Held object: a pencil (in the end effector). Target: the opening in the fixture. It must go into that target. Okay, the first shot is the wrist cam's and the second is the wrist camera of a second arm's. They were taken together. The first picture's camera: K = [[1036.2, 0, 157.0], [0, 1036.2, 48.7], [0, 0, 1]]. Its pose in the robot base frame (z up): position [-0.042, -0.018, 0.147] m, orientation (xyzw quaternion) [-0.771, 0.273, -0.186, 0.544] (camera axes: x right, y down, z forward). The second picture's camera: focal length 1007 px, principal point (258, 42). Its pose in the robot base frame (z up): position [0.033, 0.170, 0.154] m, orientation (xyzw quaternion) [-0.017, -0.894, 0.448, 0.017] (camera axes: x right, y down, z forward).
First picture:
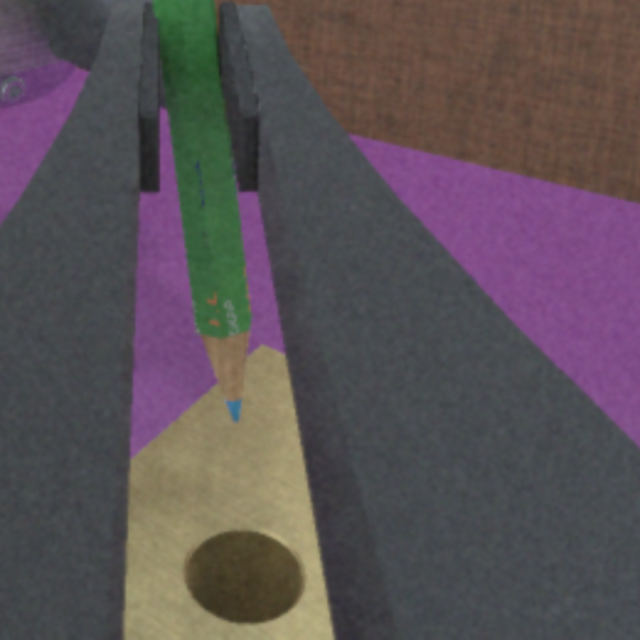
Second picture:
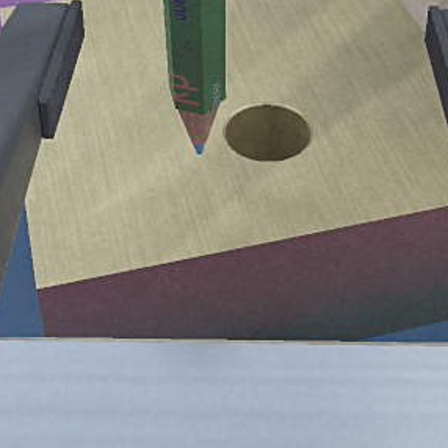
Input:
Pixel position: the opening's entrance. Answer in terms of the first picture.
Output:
(244, 571)

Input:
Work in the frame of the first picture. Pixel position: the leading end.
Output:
(236, 420)

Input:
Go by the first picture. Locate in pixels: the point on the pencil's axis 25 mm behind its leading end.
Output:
(214, 242)

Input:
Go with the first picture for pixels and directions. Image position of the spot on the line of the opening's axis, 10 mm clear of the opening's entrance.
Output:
(245, 505)

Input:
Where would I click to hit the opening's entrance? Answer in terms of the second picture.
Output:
(267, 130)

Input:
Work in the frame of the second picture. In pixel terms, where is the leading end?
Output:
(199, 152)

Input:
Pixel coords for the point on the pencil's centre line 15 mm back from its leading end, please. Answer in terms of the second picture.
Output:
(197, 86)

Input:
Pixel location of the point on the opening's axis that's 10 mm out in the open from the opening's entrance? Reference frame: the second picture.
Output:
(269, 82)

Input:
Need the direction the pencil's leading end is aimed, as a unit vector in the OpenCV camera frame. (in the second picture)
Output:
[-0.02, 0.67, 0.74]

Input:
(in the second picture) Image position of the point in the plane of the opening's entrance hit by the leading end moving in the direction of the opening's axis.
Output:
(200, 191)

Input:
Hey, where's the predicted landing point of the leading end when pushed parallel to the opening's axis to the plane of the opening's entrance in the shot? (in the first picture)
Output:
(235, 468)

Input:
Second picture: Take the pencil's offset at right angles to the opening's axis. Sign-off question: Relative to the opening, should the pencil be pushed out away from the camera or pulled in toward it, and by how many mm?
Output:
Out away from the camera, 13.6 mm

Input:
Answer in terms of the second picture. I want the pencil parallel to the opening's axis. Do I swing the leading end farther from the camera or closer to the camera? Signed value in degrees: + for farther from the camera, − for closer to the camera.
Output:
-11.0

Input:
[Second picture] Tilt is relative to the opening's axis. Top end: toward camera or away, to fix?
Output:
away

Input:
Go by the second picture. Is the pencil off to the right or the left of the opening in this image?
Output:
The left

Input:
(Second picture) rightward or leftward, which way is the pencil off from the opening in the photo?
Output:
leftward

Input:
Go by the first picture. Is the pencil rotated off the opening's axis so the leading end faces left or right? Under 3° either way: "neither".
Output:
right
